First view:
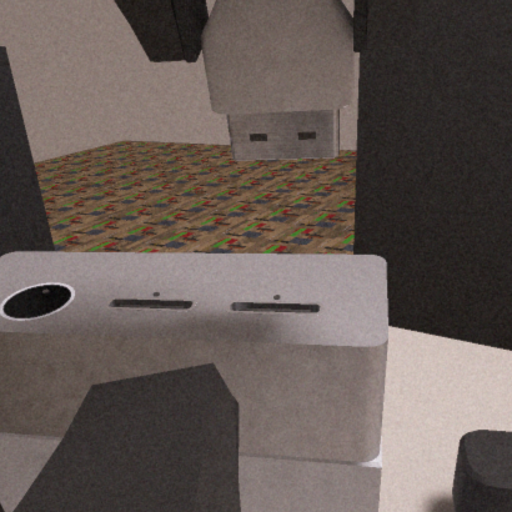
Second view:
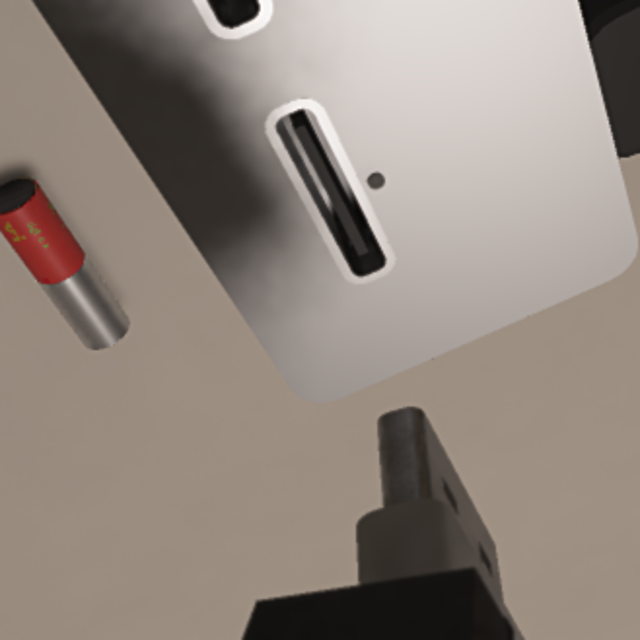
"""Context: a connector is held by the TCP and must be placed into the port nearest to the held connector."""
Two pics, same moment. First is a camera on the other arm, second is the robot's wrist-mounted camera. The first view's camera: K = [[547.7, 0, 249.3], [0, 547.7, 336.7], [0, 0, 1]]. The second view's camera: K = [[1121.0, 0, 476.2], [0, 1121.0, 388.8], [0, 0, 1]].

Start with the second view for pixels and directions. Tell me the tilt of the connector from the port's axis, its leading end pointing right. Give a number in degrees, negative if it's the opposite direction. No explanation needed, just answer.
+10
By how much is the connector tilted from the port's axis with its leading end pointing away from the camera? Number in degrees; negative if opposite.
-1
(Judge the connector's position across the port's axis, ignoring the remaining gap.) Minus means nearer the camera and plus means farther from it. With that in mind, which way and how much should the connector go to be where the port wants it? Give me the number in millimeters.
-4.7 mm
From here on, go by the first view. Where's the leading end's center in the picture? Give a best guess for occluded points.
(285, 155)
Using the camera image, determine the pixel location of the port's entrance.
(274, 307)
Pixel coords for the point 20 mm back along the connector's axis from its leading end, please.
(278, 60)
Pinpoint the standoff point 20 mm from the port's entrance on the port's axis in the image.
(269, 237)
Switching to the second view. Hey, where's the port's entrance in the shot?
(334, 198)
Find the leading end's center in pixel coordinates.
(440, 487)
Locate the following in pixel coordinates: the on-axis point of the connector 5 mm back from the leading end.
(445, 532)
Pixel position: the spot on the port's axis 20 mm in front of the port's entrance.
(373, 312)
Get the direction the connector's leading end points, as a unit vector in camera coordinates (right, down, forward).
[-0.11, -0.74, 0.66]
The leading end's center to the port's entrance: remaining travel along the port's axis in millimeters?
40.0 mm
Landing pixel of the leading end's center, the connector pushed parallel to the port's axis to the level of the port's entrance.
(350, 229)
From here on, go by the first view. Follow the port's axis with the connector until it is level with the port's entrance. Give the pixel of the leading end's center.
(292, 308)
